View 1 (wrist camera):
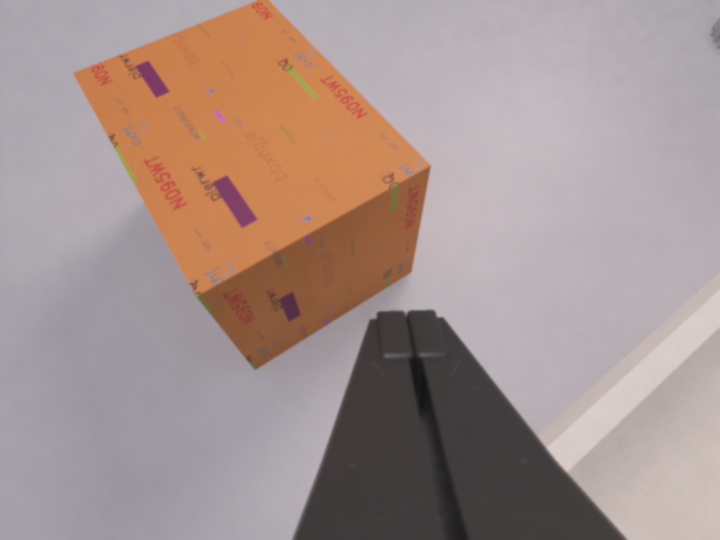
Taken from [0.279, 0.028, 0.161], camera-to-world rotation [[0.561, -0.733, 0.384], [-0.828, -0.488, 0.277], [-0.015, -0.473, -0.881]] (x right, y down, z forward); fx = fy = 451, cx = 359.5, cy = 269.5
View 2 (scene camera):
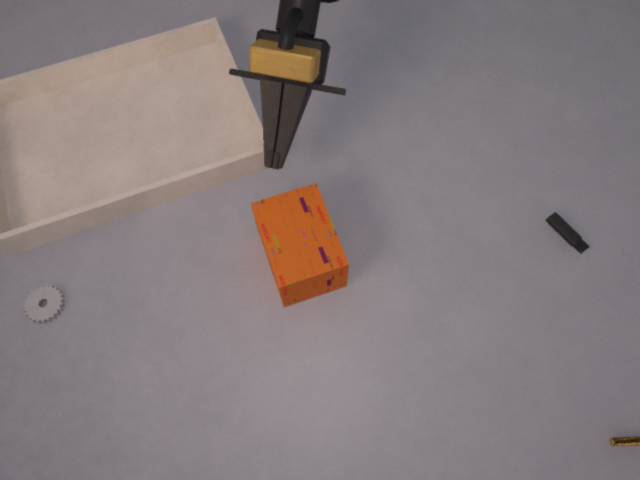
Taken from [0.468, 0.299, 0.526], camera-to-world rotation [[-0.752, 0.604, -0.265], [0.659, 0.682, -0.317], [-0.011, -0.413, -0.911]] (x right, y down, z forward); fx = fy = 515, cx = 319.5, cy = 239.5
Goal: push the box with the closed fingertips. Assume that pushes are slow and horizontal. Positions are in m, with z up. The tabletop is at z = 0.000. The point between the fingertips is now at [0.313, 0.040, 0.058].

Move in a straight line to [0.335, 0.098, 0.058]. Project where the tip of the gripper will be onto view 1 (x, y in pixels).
[275, 176]

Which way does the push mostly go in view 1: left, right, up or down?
up

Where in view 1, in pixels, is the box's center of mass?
[260, 183]

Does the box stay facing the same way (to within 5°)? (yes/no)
yes
